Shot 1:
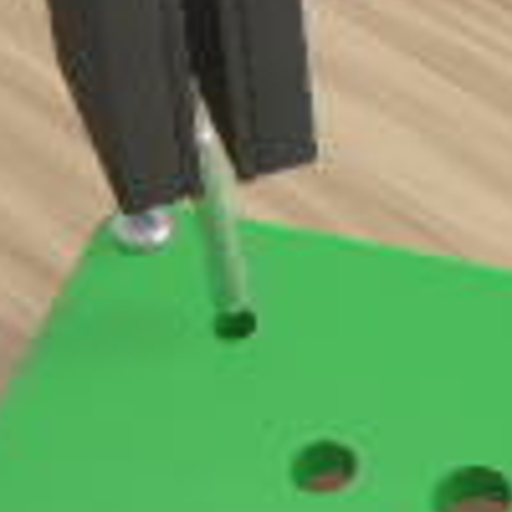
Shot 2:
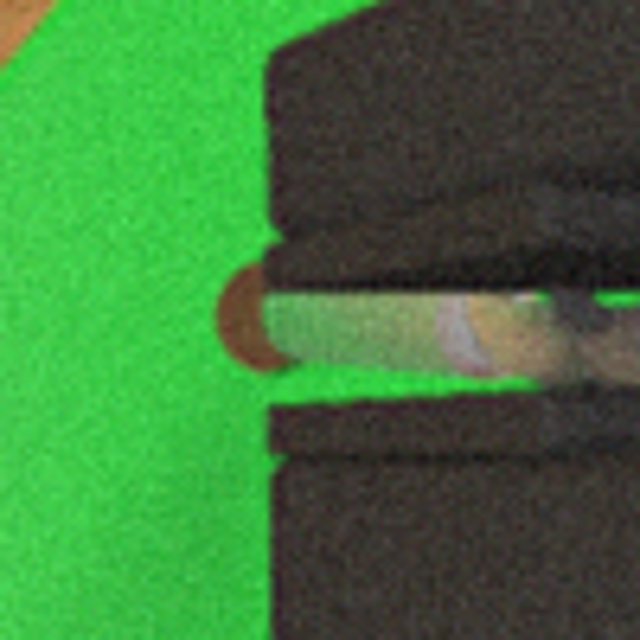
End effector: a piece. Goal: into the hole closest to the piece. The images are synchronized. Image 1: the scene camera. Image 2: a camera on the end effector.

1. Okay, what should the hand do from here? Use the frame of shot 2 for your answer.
Tilt the piece's tail end 2° toward the top of the picture, pivoting on its leading end. Move the piece 1 mm to the left. Then guide it straight in.
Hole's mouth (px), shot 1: [233, 324]
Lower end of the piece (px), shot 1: [231, 303]
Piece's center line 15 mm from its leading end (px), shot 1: [210, 207]
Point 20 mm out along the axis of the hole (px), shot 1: [211, 191]
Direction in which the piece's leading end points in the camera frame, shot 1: [0.02, 0.69, 0.72]
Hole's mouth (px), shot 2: [272, 316]
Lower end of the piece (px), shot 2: [305, 314]
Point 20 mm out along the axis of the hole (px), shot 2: [386, 304]
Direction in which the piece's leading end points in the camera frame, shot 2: [-0.33, -0.02, 0.94]
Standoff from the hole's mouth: 4 mm
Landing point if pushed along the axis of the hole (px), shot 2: [286, 316]
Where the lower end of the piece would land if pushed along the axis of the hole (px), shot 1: [235, 327]
